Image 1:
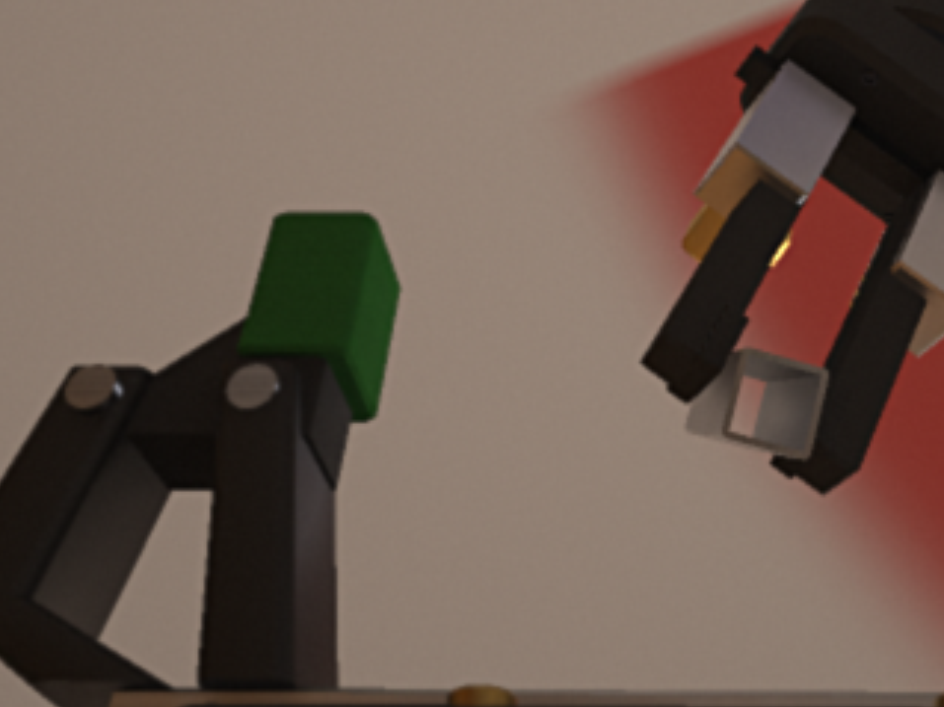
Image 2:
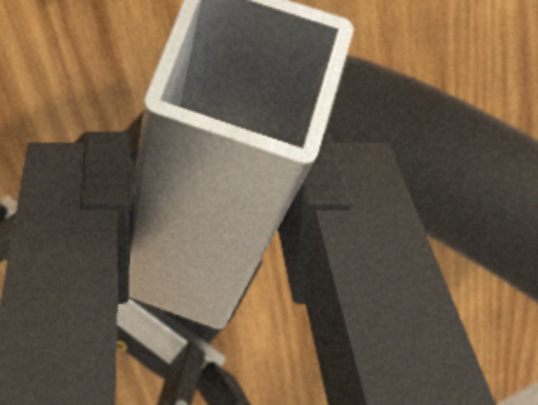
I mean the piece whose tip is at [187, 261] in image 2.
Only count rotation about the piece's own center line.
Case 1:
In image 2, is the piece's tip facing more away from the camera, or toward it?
Away
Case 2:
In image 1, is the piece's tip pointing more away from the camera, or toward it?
Toward
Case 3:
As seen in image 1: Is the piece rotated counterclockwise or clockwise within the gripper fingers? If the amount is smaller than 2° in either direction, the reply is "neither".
Counterclockwise
